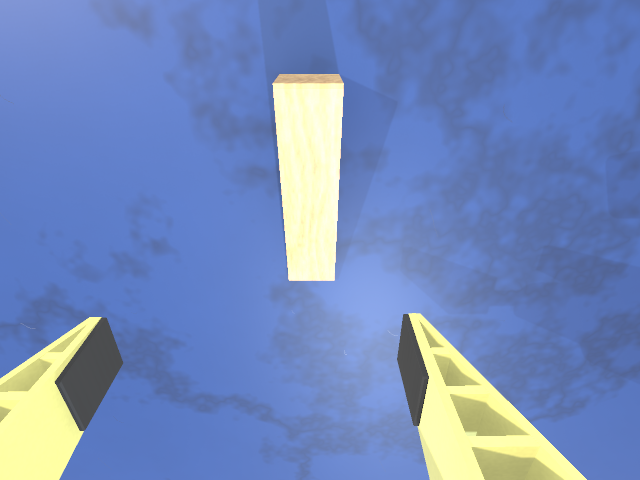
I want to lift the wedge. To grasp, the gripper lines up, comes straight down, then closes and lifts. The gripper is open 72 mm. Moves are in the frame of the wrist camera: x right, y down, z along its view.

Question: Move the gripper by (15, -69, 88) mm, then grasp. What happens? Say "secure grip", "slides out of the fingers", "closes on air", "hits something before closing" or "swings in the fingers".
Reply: secure grip
